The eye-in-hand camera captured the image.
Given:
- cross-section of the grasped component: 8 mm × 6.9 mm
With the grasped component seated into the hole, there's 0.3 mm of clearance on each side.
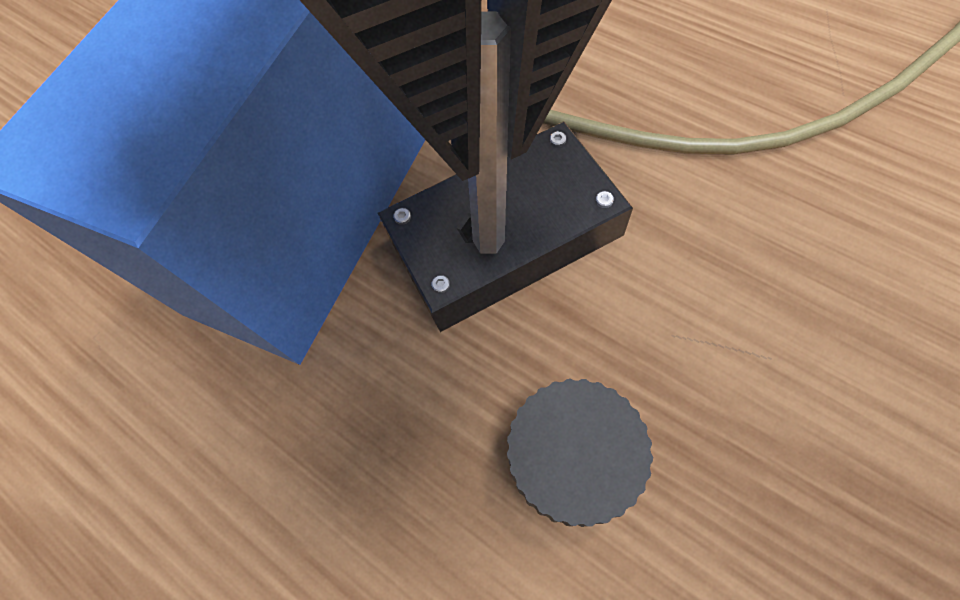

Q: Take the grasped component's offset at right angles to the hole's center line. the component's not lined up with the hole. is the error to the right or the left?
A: to the right
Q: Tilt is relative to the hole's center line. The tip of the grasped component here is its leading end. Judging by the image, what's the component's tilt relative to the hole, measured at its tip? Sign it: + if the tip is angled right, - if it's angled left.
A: -3°
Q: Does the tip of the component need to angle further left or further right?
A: Further right
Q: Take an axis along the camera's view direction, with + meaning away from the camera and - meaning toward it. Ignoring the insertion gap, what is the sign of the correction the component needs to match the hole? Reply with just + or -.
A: +
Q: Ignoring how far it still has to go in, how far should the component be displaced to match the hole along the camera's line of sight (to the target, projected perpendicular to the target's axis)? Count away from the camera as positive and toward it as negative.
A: +8.3 mm
